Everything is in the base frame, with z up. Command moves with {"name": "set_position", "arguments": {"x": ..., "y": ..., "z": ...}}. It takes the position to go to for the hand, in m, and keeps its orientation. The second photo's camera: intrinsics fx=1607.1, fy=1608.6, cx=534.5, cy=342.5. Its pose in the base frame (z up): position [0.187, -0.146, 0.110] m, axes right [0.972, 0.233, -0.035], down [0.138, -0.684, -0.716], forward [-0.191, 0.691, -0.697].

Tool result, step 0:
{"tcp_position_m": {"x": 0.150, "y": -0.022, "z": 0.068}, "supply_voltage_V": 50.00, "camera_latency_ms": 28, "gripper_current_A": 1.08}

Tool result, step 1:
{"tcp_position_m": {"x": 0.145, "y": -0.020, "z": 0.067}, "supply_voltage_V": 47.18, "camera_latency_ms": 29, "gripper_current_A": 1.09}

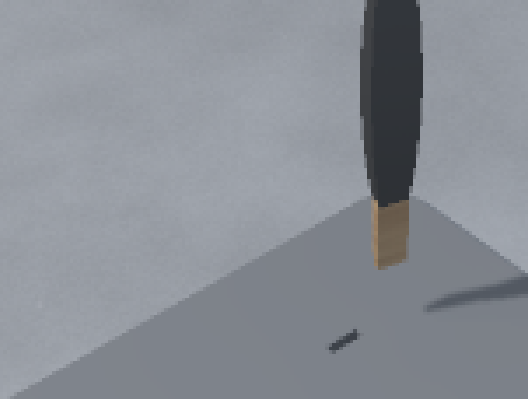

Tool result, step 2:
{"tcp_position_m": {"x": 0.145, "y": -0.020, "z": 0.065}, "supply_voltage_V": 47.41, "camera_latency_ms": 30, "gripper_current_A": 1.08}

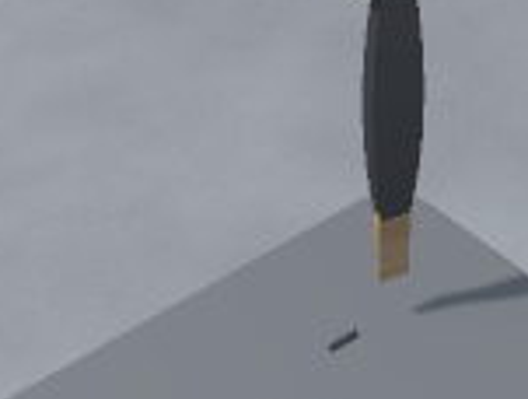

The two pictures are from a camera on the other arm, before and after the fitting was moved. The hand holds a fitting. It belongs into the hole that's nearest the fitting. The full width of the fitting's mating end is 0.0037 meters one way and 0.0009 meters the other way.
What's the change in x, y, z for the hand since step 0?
{"x": -0.005, "y": 0.002, "z": -0.003}
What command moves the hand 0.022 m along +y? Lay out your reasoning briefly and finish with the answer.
Now at {"x": 0.145, "y": -0.020, "z": 0.065}
Move by {"x": 0.000, "y": 0.022, "z": 0.000}
x: 0.145 + 0.000 = 0.145
y: -0.020 + 0.022 = 0.002
z: 0.065 + 0.000 = 0.065
Final answer: {"name": "set_position", "arguments": {"x": 0.145, "y": 0.002, "z": 0.065}}
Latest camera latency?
30 ms
